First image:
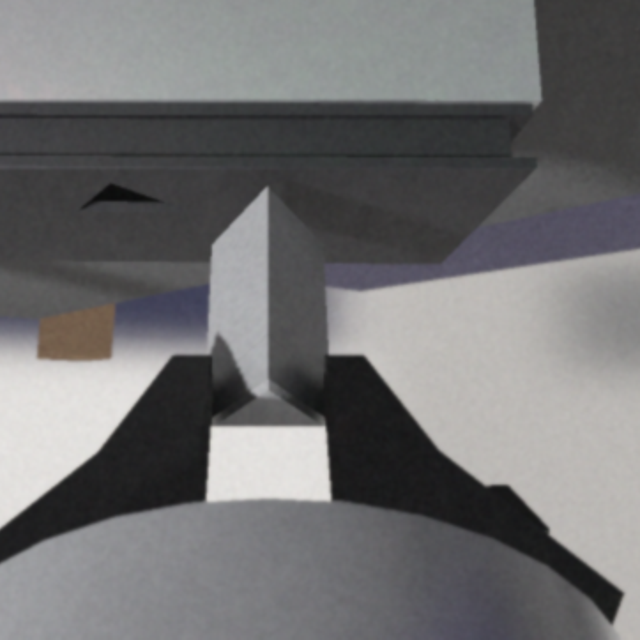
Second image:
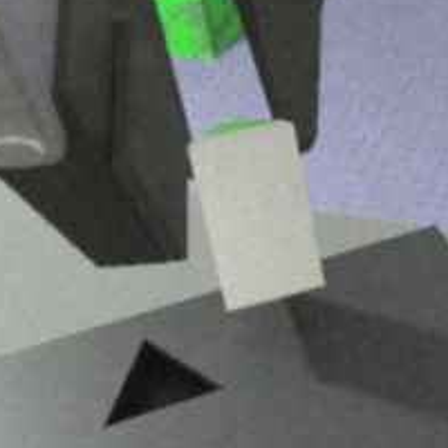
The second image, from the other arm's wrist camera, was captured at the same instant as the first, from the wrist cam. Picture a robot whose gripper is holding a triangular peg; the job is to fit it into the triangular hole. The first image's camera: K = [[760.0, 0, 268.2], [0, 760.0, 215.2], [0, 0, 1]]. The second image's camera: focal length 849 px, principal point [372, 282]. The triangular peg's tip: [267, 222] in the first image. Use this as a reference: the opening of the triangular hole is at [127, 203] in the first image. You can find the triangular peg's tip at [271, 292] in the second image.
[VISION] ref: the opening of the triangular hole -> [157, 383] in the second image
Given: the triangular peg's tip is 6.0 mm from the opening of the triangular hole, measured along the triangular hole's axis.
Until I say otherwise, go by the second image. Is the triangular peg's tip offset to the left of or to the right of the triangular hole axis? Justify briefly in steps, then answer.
Tip at [271, 292], triangular hole at [157, 383]
Gap along the axis ≈ 6.0 mm
Pushed straight in, it lands at [275, 312]
Its miss has a component of 131.7 px to the right
Scale that way ≈ 4.79 px/mm
Offset = 131.7 / 4.79 = 27.5 mm
=> right
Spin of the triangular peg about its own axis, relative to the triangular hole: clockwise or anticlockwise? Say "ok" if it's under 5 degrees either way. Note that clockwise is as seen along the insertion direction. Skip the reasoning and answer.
ok
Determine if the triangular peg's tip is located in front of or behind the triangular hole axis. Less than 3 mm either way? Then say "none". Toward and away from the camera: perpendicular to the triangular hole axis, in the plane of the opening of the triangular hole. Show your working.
The second image: tip at [271, 292], triangular hole at [157, 383]
The first image: tip at [267, 222], triangular hole at [127, 203]
Let g be the gap along the axis, d the offset away from the second image's camera, and s the offset to the right in the second image
s ≈ 27.5 mm
In the second image it looks 10.4 mm out along the axis: 0.7 g + 0.71 d - 0.08 s = 10.4
In the first image it looks 1.9 mm out along the axis: 0.97 g - 0.25 d - 0.04 s = 1.9
Solving: g = 6.1 mm, d = 11.7 mm
=> behind
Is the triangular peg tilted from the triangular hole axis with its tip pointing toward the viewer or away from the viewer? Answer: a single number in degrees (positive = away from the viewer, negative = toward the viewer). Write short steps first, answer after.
If it were straight, the triangular peg would be seen about 48° from end-on
It's seen about 69° from end-on
Its rear end leans 69 - 48 = 21° away from the viewer, so its tip points toward the viewer
=> -21
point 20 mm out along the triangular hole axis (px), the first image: [121, 303]
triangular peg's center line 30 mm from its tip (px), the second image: [241, 157]
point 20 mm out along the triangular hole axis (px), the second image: [133, 313]
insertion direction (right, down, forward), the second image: [0.05, 0.74, 0.67]
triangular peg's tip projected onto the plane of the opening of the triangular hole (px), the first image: [268, 190]
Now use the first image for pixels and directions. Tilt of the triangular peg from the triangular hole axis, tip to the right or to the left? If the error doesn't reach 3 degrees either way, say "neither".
neither
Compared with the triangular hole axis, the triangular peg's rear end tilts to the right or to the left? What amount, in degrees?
left, 1 degree
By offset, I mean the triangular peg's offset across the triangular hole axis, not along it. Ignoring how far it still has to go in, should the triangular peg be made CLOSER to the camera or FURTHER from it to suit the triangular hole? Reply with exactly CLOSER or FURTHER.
FURTHER
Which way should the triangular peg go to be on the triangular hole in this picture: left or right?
left
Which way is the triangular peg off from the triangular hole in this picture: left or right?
right
